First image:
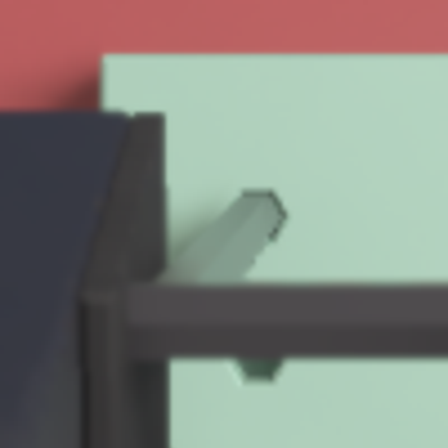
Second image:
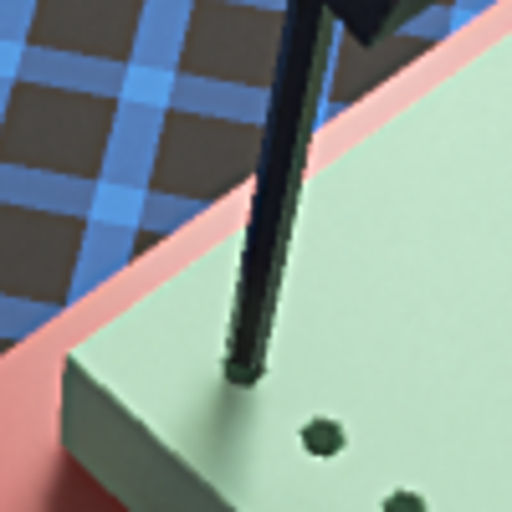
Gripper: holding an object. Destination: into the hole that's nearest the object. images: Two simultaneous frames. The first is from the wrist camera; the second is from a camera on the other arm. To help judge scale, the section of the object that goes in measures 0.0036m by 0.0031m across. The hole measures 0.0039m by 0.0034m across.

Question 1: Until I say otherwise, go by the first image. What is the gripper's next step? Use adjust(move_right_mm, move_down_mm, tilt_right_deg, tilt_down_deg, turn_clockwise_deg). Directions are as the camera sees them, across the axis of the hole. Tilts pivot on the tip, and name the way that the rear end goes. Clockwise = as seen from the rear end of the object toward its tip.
adjust(0.0, 0.1, 0, 0, 0)
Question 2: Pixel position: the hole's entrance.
(256, 217)
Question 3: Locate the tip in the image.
(255, 217)
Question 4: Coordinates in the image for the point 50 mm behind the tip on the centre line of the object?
(211, 272)
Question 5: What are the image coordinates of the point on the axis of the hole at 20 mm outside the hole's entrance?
(240, 237)
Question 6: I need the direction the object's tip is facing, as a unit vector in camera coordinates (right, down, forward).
[0.00, 0.06, 1.00]
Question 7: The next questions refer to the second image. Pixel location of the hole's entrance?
(243, 366)
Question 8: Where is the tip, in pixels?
(245, 353)
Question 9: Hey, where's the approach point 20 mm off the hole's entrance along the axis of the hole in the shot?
(273, 215)
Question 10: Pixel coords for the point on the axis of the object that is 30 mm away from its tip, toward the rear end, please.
(293, 106)
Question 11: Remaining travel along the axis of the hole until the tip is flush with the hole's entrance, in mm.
2 mm
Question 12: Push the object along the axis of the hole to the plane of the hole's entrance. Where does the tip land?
(242, 365)
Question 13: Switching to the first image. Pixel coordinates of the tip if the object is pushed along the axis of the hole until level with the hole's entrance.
(256, 215)
